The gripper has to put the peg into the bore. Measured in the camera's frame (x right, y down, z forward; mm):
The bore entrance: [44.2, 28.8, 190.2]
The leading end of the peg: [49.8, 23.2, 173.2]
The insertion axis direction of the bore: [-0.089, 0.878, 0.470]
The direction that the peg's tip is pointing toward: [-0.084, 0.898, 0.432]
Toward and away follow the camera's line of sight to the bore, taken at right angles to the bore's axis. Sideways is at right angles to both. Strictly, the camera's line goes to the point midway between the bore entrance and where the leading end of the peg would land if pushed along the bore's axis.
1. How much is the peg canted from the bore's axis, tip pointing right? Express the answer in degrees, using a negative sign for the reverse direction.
1
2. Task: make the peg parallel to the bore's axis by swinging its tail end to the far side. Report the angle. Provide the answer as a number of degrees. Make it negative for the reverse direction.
-2
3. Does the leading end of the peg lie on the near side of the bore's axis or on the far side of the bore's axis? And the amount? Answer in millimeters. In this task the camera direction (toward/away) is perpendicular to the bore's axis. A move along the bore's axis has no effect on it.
near side, 9.9 mm
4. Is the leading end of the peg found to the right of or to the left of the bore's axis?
right
